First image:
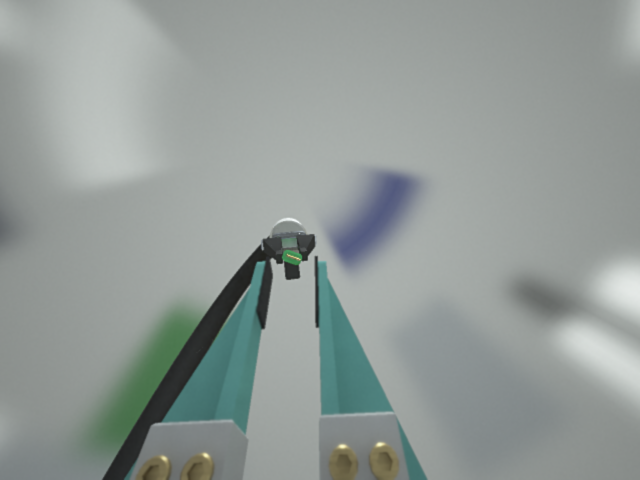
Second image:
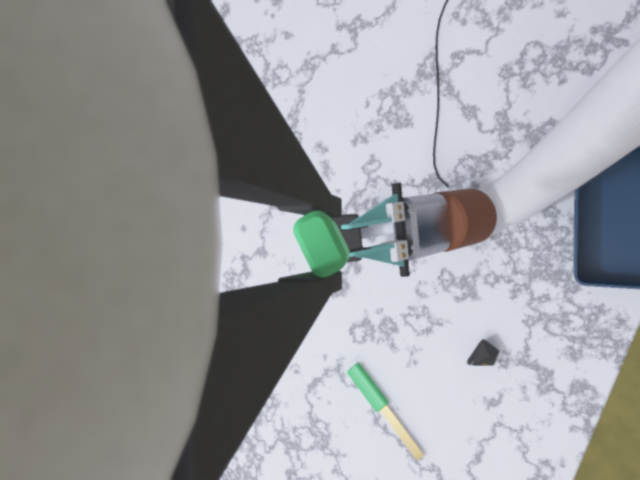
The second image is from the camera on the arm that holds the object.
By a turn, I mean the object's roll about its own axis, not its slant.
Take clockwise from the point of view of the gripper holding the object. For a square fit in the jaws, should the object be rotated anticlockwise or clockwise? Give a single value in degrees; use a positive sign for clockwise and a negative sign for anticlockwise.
26

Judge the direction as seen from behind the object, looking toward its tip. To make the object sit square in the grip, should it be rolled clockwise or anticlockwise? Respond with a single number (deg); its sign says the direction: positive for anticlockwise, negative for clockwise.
-26

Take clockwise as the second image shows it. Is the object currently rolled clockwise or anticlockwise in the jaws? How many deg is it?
anticlockwise, 26 degrees

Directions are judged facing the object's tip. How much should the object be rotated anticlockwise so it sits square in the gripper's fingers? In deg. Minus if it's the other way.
26
